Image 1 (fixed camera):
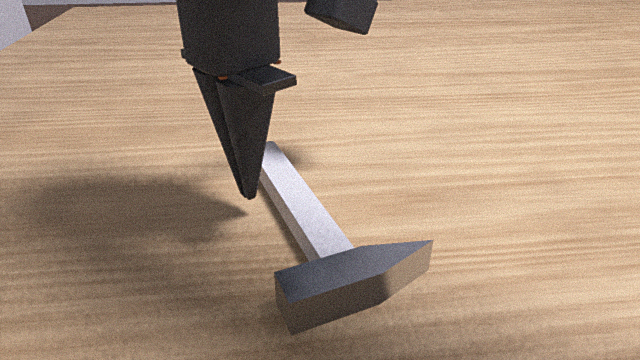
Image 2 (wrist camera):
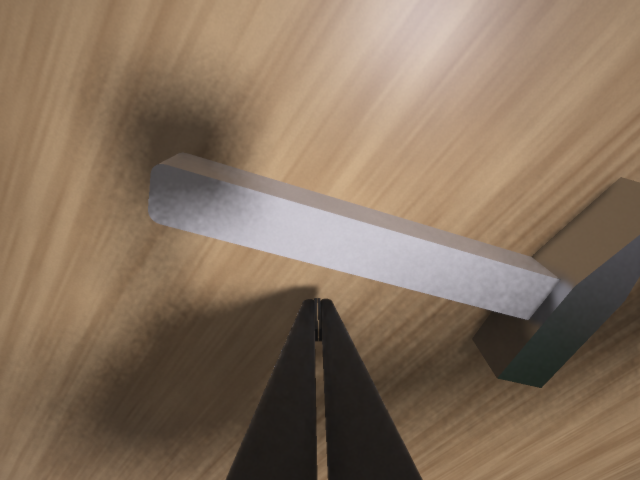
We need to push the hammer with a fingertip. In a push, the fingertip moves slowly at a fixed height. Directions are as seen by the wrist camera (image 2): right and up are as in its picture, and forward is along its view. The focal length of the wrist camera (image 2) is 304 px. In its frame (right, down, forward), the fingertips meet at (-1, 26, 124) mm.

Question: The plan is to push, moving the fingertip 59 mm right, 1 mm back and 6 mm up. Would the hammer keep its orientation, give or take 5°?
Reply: No.
